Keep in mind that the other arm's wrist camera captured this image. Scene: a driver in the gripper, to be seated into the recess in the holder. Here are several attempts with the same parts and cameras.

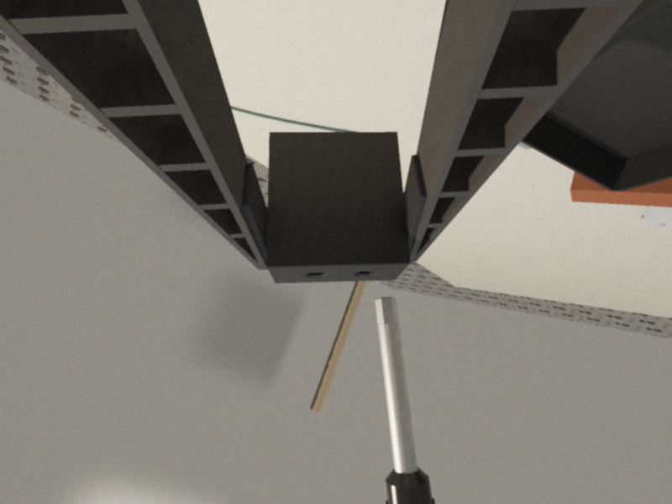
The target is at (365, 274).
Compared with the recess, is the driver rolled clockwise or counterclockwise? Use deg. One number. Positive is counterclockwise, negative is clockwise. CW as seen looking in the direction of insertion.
+4

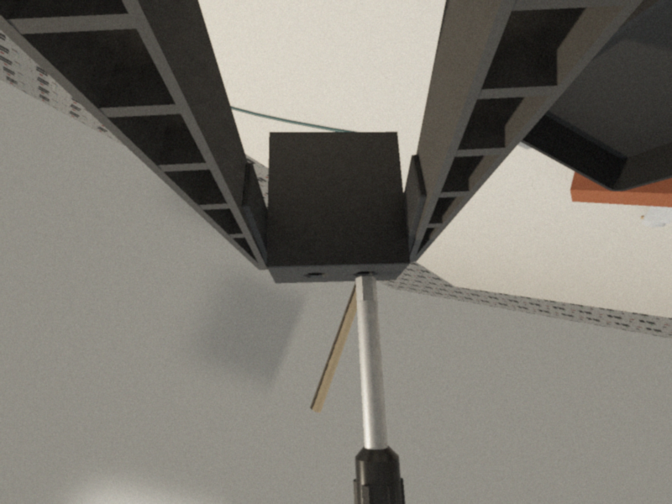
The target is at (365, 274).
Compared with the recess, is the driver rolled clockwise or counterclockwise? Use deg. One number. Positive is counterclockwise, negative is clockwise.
0
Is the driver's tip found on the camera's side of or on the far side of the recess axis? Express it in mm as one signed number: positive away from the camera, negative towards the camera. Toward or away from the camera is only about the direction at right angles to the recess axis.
-0.1

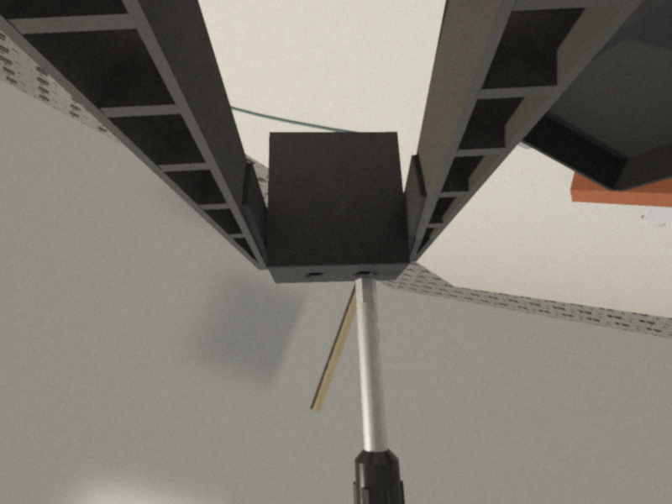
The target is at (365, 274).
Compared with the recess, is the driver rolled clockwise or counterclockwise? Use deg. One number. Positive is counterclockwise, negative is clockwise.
0
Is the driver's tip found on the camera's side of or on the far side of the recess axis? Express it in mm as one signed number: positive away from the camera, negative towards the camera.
0.0

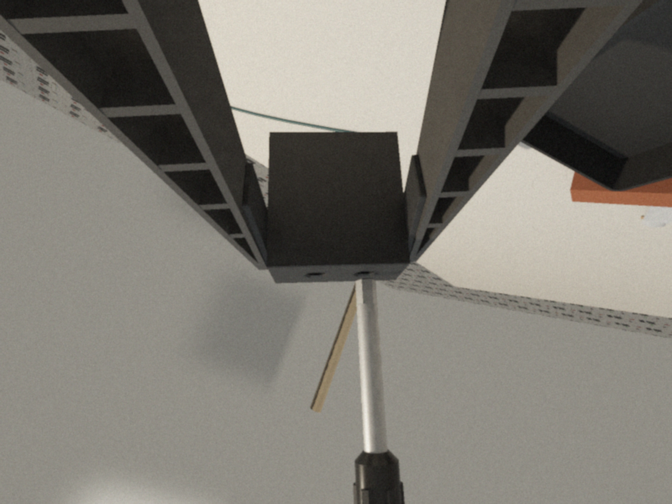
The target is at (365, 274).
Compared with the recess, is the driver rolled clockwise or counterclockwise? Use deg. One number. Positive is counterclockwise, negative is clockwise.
0
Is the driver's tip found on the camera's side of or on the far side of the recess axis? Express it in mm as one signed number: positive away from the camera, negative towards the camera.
0.0

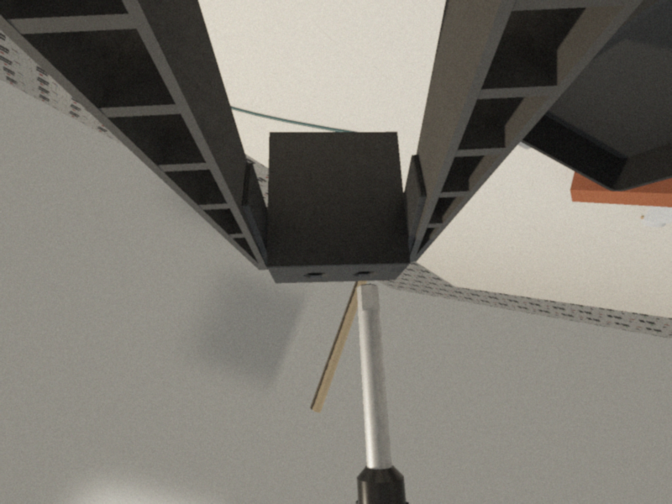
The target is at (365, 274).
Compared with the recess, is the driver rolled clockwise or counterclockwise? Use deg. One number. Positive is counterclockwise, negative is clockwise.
+14
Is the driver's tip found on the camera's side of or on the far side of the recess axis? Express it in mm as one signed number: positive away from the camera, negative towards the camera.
-4.3

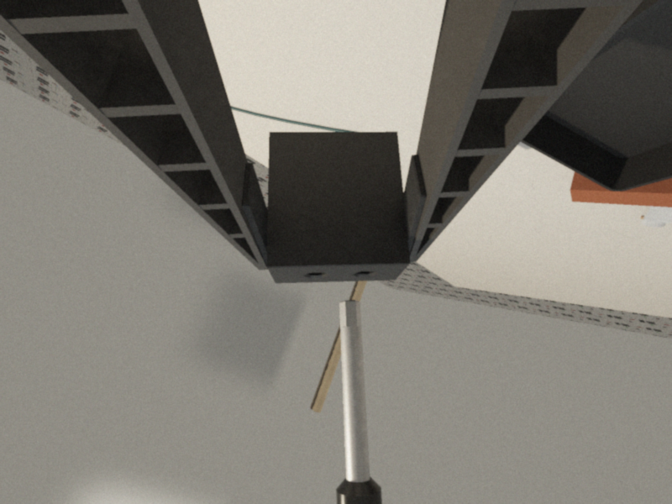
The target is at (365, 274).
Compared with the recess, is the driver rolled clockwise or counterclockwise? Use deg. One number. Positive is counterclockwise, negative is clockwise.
0
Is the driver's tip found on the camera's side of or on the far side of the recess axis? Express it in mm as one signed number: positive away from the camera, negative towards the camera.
-0.5

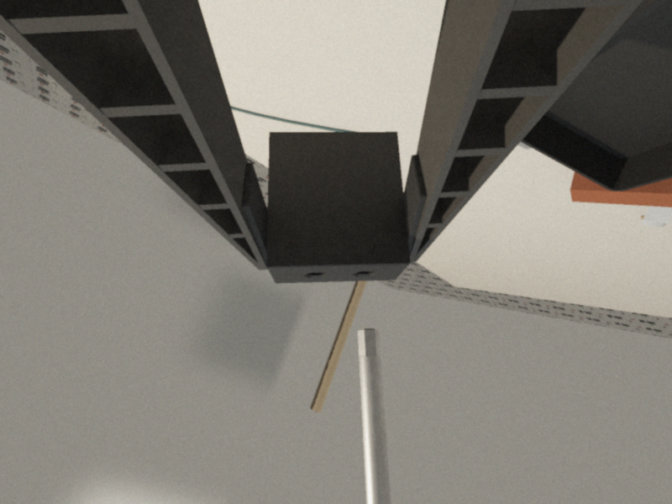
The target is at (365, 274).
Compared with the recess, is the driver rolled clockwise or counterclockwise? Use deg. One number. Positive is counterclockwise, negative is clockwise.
0
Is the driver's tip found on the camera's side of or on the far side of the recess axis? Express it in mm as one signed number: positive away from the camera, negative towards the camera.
-0.1

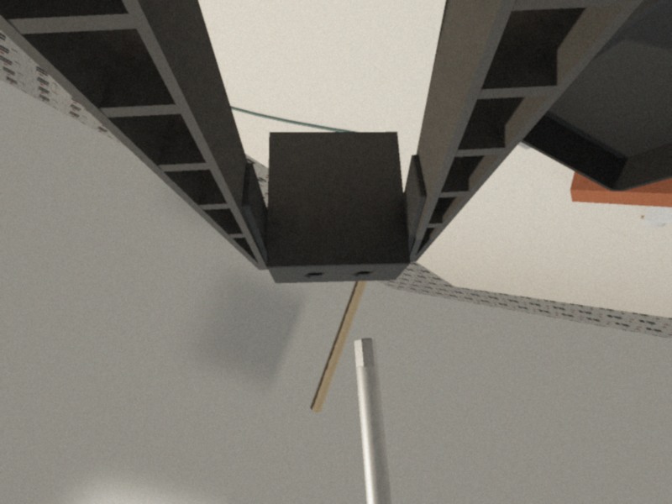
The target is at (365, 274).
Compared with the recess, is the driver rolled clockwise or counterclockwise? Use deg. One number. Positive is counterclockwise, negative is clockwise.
-4
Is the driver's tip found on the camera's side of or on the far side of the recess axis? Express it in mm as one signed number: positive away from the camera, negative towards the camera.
-0.3
